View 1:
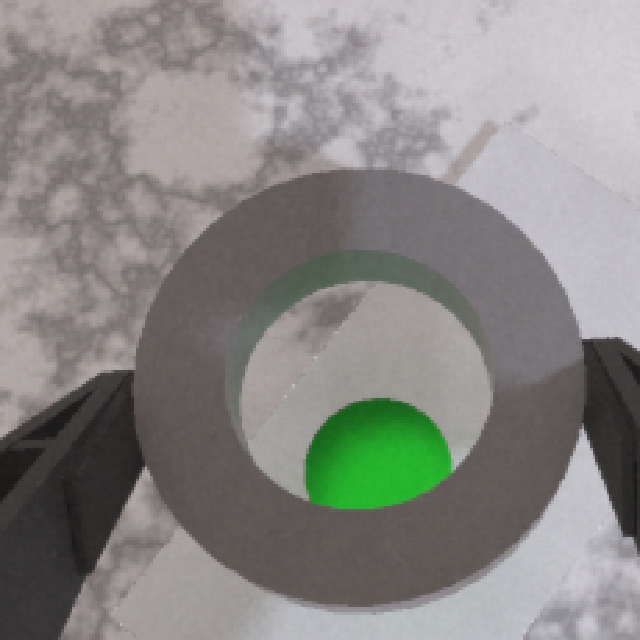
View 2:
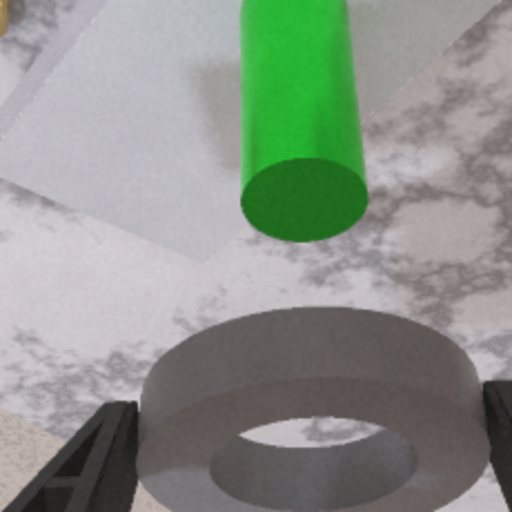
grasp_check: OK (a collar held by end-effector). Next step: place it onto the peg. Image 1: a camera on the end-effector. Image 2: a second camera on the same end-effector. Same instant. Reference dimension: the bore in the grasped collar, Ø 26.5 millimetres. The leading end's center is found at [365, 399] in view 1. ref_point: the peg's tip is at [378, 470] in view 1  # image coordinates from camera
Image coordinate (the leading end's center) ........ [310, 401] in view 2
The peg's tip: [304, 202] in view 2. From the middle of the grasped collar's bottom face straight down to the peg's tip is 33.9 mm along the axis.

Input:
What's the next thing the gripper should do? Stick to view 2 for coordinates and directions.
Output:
It's lined up and straight, so push it straight on.
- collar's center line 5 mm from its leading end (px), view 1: [362, 387]
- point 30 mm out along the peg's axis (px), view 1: [362, 420]
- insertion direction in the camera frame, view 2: [-0.05, -0.79, 0.61]
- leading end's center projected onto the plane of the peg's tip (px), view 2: [300, 208]
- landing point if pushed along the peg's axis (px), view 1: [382, 460]

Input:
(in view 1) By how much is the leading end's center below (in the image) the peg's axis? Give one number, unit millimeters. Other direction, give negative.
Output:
-1.4

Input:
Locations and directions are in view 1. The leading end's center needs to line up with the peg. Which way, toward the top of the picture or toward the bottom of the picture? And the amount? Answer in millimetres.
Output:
down, 1.4 mm
